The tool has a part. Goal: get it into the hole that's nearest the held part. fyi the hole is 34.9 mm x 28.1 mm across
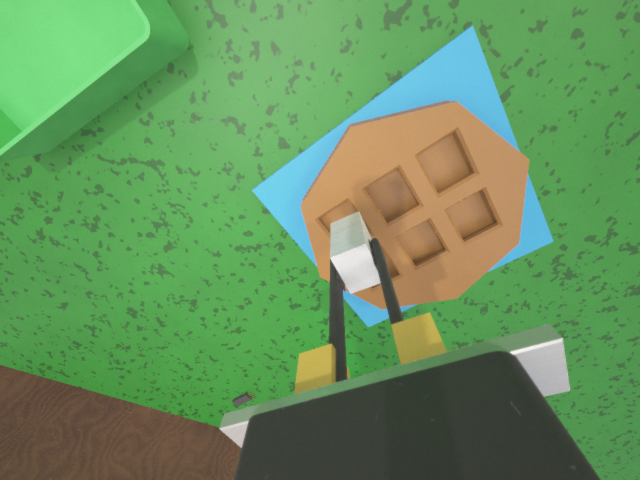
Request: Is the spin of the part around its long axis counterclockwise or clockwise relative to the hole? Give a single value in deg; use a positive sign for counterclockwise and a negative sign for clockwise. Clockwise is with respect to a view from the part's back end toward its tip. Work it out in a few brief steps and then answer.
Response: Across its tip, its midline runs from (339, 239) to (366, 227)
Matched to the hole, that would run from (340, 240) to (365, 225)
So it's rolled about 9° clockwise
Answer: -9

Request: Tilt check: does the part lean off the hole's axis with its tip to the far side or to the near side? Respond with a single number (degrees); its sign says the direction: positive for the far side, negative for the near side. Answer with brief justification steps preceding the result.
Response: Tip at (352, 233)
30 mm back along its center line: (355, 255)
If it were straight, that would be at (355, 255)
The difference has a component of 0.1 px to the near side
At about 1.37 px/mm, that's 0.1 / 1.37 = 0.1 mm
Its back end leans asin(0.1 / 30) = 0° that way
Answer: 0

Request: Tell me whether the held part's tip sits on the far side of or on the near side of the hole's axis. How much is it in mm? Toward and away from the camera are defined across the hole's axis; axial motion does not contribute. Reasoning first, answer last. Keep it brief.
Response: Tip at (352, 233), hole at (344, 227)
Gap along the axis ≈ 24.5 mm
Pushed straight in, it lands at (350, 219)
Its miss has a component of 6.9 px to the near side
Scale that way ≈ 1.13 px/mm
Offset = 6.9 / 1.13 = 6.1 mm
Answer: near side, 6.1 mm

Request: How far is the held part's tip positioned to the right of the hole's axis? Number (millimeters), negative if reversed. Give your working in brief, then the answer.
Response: Tip at (352, 233), hole at (344, 227)
Gap along the axis ≈ 24.5 mm
Pushed straight in, it lands at (350, 219)
Its miss has a component of 6.6 px right
Scale that way ≈ 1.26 px/mm
Offset = 6.6 / 1.26 = 5.2 mm
Answer: 5.2
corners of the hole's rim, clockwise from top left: (318, 219), (347, 200), (371, 234), (342, 251)
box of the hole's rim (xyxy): [318, 200, 371, 251]
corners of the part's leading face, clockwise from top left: (330, 223), (358, 211), (374, 243), (347, 254)
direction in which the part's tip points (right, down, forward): [0.04, -0.48, 0.88]
